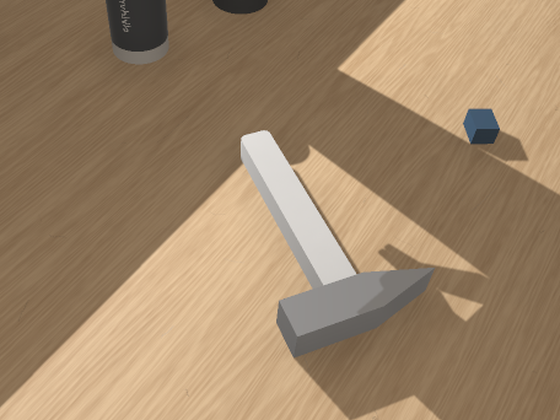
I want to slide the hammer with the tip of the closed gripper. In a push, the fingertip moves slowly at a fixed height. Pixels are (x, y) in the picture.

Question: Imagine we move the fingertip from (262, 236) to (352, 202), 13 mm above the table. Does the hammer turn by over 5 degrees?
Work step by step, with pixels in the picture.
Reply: In the picture, it goes mostly right.
The center of mass is at (341, 298).
The push's line passes above the center of mass.
Pushing right, above the center of mass, turns it clockwise.
Answer: Yes
